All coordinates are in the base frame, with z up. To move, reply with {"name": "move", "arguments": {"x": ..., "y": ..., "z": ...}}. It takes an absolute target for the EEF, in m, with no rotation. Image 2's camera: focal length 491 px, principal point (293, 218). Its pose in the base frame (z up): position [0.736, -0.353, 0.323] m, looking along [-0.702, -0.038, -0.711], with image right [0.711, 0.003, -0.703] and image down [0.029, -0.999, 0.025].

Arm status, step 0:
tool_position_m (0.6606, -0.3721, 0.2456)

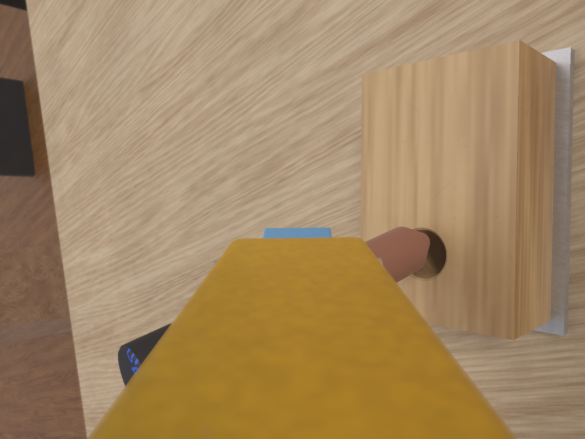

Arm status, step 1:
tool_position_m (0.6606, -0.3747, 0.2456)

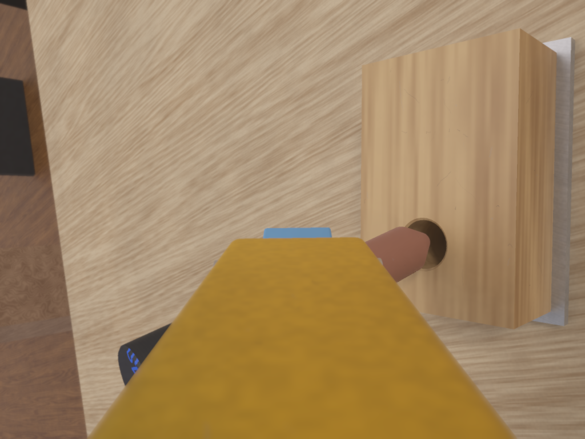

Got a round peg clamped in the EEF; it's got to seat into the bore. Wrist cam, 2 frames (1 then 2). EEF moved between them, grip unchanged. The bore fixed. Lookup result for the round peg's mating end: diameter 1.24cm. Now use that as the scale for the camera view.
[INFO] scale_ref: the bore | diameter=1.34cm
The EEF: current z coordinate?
0.2456 m
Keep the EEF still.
{"name": "move", "arguments": {"x": 0.6606, "y": -0.3747, "z": 0.2456}}
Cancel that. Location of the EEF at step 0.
(0.6606, -0.3721, 0.2456)
